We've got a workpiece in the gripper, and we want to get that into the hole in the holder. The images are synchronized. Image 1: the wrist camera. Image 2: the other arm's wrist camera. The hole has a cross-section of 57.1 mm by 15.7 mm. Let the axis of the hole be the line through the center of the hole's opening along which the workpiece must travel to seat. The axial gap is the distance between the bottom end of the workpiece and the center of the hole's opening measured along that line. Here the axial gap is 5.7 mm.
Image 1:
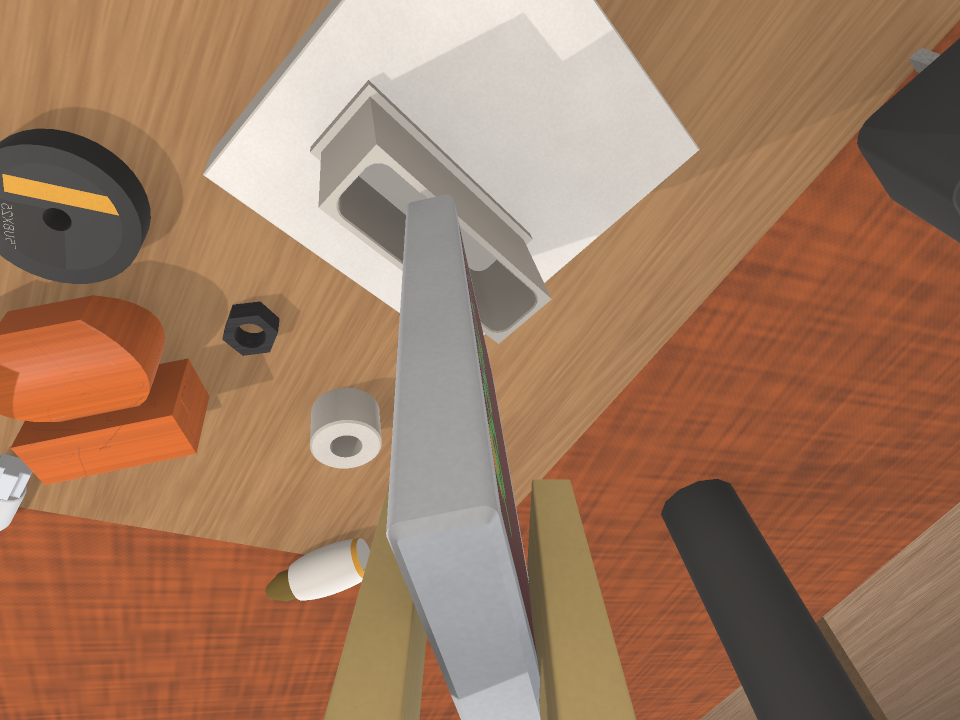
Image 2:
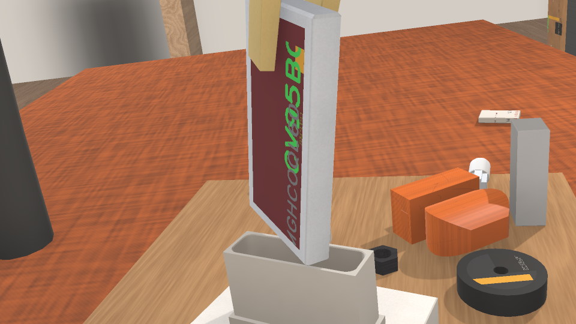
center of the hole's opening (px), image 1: (445, 257)
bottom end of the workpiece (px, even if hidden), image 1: (453, 299)
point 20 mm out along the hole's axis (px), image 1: (458, 304)
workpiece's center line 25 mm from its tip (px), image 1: (458, 352)
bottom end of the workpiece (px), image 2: (286, 231)
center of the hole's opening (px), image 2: (296, 251)
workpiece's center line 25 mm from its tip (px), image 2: (286, 179)
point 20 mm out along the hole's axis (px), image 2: (290, 207)
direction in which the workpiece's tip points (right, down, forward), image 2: [-0.01, 0.89, 0.45]
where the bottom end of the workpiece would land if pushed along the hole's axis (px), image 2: (287, 243)
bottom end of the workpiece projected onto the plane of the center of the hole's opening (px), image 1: (450, 286)
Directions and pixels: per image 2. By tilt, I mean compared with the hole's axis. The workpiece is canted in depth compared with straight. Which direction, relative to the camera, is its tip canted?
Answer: Away from the camera
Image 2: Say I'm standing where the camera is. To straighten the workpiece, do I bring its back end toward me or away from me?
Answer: Away
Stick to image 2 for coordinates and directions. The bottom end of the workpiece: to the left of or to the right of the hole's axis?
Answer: left
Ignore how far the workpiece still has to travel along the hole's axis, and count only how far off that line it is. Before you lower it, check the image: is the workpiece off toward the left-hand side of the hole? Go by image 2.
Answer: Yes
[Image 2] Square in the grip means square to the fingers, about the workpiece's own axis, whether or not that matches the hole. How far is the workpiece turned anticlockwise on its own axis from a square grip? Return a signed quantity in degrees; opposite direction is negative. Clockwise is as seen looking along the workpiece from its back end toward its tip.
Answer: 11
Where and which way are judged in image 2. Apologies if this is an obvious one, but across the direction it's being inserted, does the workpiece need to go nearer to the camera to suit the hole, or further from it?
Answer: nearer
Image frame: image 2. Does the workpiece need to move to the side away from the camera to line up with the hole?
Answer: No
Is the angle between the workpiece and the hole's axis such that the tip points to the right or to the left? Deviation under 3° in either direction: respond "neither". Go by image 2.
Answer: left
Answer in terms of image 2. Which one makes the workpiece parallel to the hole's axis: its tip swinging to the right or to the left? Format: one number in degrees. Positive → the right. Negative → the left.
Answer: 7
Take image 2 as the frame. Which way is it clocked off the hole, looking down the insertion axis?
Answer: Clockwise
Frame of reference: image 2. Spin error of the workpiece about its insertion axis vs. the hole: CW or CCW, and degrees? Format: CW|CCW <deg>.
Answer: CW 33
